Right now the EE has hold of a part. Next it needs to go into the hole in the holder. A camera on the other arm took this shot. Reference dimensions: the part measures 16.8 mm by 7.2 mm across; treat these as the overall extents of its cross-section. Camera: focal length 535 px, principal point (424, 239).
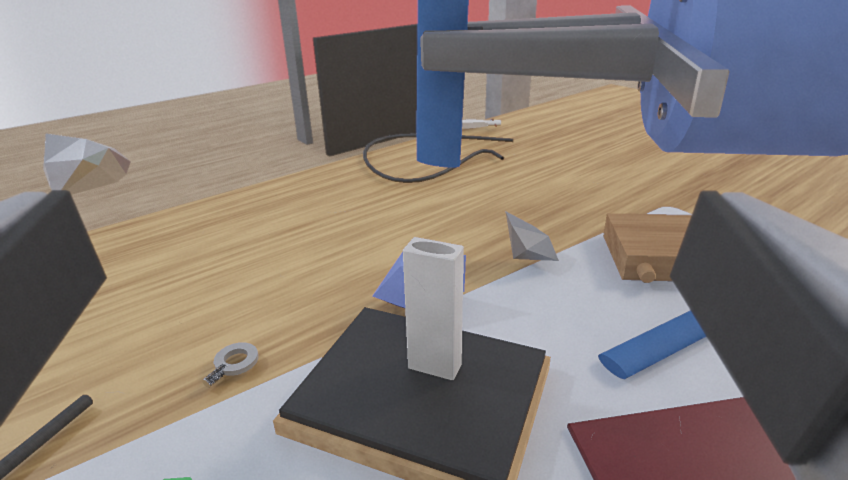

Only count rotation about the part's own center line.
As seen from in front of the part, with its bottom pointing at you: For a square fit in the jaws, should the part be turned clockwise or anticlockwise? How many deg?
Clockwise, 11°

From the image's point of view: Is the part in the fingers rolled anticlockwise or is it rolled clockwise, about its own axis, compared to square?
Clockwise

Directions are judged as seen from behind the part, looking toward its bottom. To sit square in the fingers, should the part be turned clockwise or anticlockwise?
Anticlockwise

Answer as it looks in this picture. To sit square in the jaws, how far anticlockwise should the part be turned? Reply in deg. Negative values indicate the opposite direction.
11

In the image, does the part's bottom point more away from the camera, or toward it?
Away
